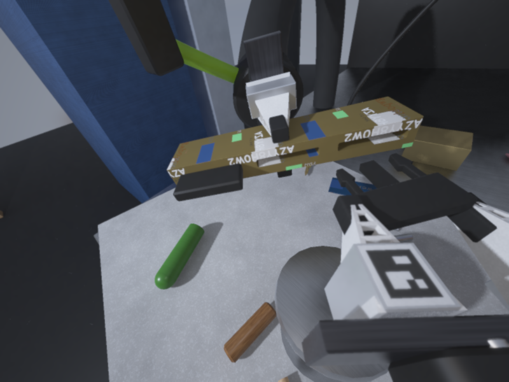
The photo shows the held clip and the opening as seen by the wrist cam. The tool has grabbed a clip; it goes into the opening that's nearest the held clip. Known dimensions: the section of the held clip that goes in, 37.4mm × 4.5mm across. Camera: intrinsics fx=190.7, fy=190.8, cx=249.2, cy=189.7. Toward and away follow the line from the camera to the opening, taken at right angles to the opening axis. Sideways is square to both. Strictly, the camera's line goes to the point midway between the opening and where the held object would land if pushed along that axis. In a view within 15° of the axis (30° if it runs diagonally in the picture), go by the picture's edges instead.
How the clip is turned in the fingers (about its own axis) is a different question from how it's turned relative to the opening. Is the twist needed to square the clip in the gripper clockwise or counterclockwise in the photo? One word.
clockwise

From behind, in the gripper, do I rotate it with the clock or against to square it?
with

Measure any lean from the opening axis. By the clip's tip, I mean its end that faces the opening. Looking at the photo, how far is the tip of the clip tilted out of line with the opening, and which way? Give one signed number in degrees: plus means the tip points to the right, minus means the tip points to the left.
-5.4°

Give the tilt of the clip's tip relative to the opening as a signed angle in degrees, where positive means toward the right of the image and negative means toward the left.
-5.4°

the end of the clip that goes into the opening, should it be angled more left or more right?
right

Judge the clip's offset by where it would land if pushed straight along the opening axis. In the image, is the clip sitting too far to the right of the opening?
No

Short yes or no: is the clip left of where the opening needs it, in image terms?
Yes

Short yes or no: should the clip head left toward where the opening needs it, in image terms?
No
